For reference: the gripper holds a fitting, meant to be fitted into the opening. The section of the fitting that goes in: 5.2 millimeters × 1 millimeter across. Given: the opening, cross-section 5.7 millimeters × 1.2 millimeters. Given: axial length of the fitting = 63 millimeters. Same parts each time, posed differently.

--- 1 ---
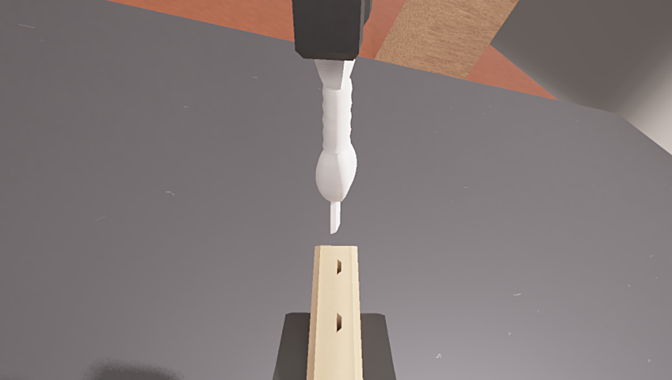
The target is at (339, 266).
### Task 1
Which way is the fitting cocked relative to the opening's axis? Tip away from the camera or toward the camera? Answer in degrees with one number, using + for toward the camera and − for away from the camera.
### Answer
0
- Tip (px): (335, 227)
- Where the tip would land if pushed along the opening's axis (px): (335, 268)
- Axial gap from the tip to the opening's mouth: 1.4 cm

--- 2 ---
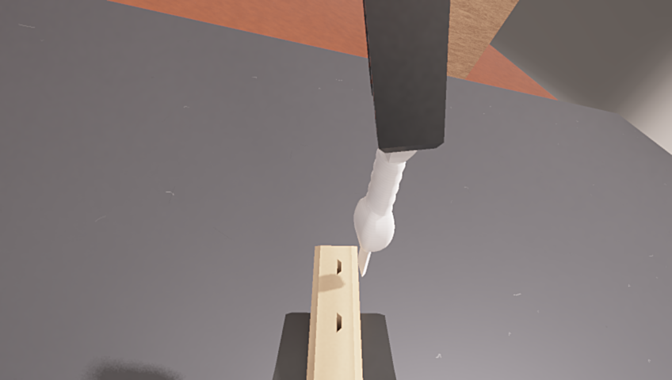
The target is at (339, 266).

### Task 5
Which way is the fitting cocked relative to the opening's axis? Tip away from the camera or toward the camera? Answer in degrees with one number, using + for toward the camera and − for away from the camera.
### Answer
-7
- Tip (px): (361, 268)
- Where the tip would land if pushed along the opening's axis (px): (360, 277)
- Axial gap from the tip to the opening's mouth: 0.3 cm

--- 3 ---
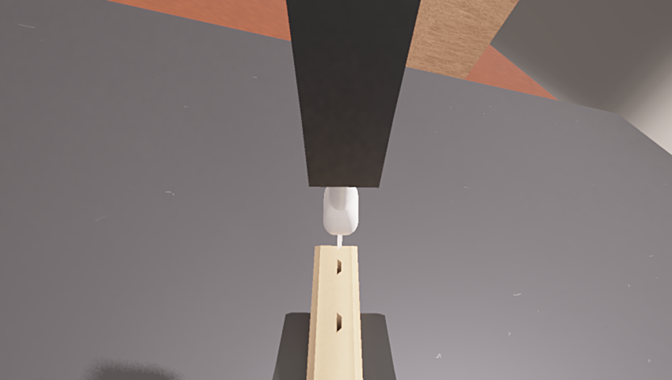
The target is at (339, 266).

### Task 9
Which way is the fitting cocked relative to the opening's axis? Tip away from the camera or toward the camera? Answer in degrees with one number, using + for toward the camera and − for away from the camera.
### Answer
-24
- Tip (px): (339, 240)
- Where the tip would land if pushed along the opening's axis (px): (339, 266)
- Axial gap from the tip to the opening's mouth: 0.9 cm

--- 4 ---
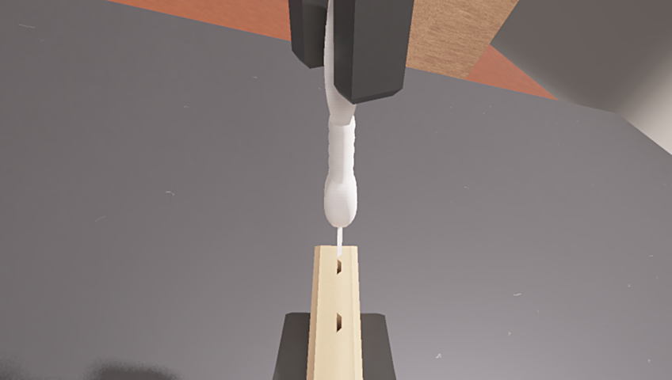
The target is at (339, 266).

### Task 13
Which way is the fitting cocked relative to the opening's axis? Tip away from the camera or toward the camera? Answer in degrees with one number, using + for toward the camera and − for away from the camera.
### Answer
0
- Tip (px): (339, 249)
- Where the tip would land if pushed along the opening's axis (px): (339, 266)
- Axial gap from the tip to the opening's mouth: 0.6 cm

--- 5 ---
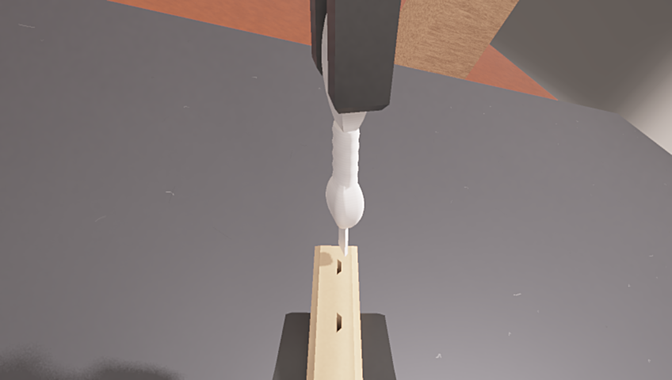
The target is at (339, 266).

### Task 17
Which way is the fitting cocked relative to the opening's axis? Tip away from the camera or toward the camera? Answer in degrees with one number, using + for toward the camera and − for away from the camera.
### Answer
0
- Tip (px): (343, 250)
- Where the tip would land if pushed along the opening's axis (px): (343, 256)
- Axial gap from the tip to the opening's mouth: 0.2 cm

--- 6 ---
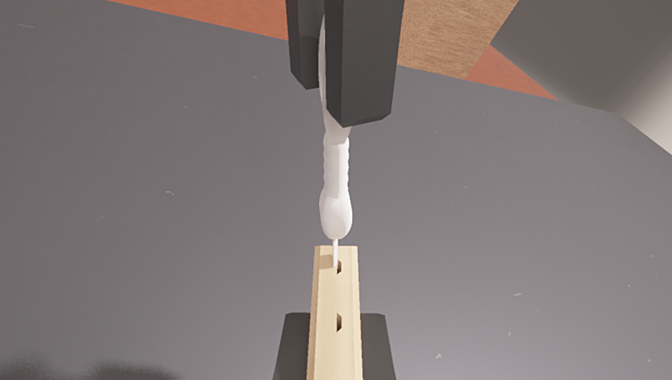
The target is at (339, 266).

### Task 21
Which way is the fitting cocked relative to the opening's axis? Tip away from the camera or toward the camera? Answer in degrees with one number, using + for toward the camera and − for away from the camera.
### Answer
0
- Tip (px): (334, 260)
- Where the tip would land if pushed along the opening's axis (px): (334, 260)
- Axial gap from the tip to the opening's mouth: 0.0 cm

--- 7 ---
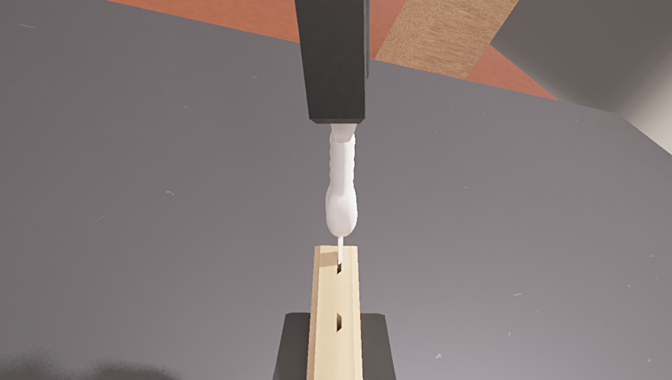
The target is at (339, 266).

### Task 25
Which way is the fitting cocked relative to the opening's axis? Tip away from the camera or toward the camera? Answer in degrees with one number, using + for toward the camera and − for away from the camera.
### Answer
0
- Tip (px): (340, 257)
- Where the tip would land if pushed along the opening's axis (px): (340, 257)
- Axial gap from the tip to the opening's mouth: 0.0 cm

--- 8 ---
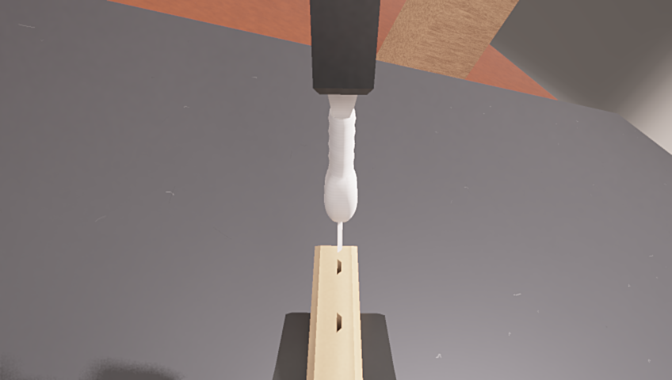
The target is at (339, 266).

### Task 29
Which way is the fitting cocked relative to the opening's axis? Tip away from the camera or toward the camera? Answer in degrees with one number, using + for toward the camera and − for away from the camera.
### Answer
0
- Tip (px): (339, 245)
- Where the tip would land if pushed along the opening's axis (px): (339, 266)
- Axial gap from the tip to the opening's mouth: 0.7 cm
